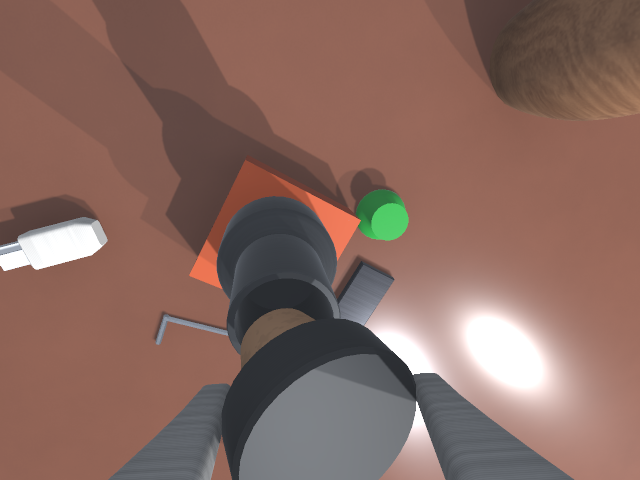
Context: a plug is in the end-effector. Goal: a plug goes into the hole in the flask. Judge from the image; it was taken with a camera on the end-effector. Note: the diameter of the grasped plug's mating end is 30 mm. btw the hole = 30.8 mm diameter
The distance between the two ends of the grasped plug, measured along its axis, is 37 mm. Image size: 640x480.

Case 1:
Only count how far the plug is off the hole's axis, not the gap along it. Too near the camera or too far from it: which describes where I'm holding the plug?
Too far from it.
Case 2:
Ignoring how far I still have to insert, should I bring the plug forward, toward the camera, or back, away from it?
I should bring it forward.
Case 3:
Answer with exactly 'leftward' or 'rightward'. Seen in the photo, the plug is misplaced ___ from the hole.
leftward
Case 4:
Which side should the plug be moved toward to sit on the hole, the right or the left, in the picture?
right
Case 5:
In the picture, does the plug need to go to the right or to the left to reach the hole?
It needs to go to the right.
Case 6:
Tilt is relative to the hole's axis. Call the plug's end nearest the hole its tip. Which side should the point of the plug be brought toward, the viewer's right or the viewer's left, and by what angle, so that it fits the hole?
The viewer's right, 16°
